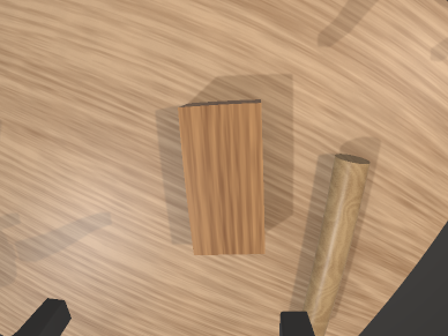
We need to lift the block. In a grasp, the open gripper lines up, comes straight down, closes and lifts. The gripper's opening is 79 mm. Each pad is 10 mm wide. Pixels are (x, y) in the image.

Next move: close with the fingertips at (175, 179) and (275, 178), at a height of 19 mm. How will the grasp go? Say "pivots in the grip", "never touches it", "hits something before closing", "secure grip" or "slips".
secure grip
